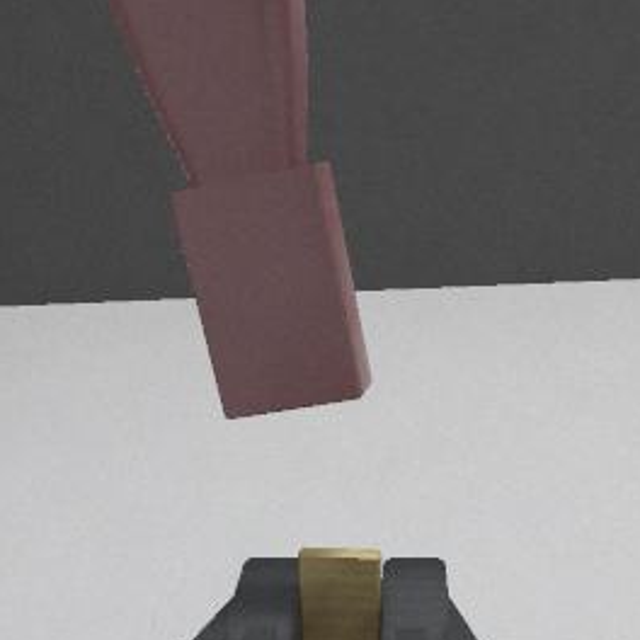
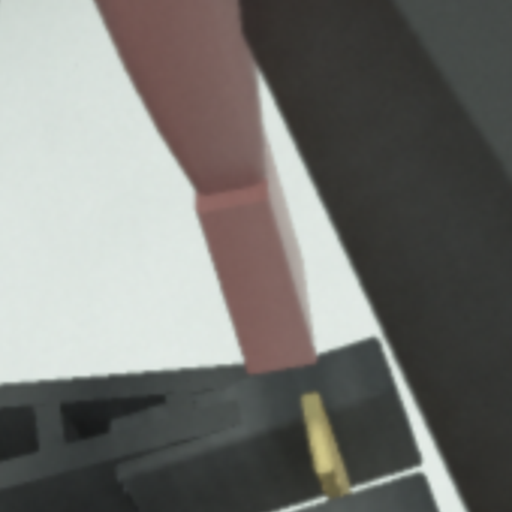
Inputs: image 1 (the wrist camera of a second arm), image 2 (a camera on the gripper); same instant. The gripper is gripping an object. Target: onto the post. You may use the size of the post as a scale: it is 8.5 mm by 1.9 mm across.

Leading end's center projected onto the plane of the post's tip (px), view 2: (306, 397)
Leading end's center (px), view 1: (300, 401)
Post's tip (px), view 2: (316, 429)
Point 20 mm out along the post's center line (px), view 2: (277, 320)
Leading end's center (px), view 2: (276, 315)
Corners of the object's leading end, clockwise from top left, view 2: (238, 270), (303, 258), (318, 364), (247, 377)
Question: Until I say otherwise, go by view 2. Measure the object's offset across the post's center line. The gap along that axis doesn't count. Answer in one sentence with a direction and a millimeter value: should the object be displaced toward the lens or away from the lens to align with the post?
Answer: It should be displaced 3.5 mm toward the lens.
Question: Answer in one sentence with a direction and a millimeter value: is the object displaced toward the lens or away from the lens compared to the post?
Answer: It is displaced 3.5 mm away from the lens.
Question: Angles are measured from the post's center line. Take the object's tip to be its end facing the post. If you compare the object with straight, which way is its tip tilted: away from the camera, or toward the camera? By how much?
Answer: Toward the camera, 10.7 degrees
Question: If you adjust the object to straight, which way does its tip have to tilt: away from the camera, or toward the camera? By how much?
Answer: Away from the camera, 10.7 degrees
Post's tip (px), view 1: (339, 549)
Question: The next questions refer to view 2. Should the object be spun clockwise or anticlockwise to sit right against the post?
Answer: anticlockwise
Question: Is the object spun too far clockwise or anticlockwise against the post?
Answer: clockwise
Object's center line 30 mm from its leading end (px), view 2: (204, 78)
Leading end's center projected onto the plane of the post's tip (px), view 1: (304, 550)
